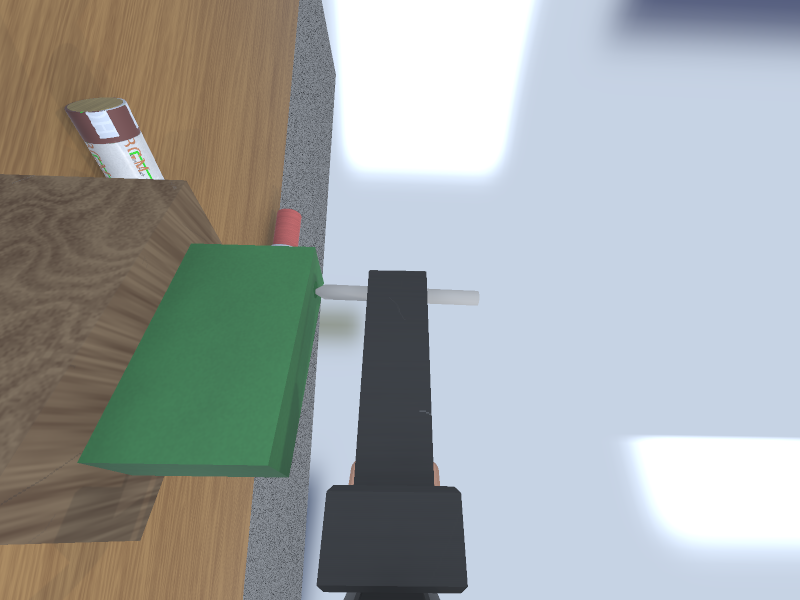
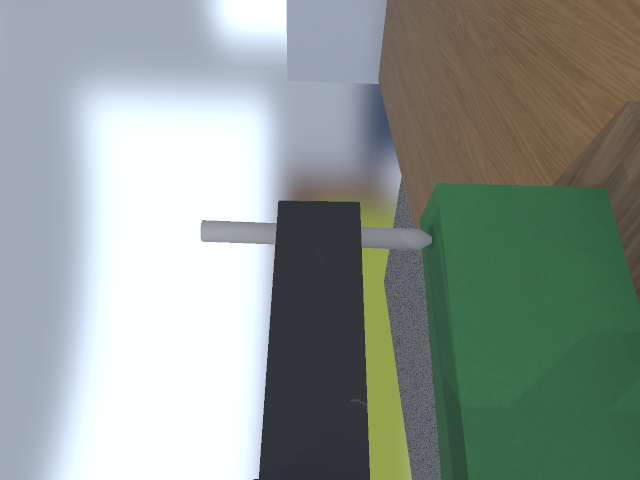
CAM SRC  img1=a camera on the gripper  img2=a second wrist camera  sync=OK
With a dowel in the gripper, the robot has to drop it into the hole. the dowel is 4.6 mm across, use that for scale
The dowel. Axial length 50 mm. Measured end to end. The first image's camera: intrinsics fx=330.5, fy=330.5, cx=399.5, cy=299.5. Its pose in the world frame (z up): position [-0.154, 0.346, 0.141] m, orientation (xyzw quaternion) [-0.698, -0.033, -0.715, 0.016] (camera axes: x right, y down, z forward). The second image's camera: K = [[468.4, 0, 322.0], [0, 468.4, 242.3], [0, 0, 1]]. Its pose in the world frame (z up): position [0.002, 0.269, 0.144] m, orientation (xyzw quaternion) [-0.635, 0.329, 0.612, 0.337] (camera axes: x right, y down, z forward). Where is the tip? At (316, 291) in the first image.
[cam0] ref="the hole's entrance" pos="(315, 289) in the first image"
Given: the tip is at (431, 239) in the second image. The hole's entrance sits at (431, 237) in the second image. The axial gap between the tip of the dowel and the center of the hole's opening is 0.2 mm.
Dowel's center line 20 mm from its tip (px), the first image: (381, 294)
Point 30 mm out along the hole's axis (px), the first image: (413, 292)
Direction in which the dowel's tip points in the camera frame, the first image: [-1.00, -0.04, -0.05]
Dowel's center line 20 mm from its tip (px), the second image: (340, 236)
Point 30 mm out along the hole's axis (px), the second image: (295, 234)
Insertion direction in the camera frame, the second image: [1.00, 0.02, 0.02]
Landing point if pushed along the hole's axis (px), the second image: (431, 239)
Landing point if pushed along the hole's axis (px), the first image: (315, 291)
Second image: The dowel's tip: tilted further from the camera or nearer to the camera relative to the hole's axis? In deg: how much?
1.5° further
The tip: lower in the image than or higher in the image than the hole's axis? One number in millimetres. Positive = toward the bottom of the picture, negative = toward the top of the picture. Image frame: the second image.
0.5
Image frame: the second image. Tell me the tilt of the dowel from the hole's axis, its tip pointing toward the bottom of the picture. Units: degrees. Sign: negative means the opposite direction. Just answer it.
0.8
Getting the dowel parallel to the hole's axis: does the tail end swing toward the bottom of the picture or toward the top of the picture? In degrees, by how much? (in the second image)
0.8° down
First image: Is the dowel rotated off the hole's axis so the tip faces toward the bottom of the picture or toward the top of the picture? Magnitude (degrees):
0.9° up
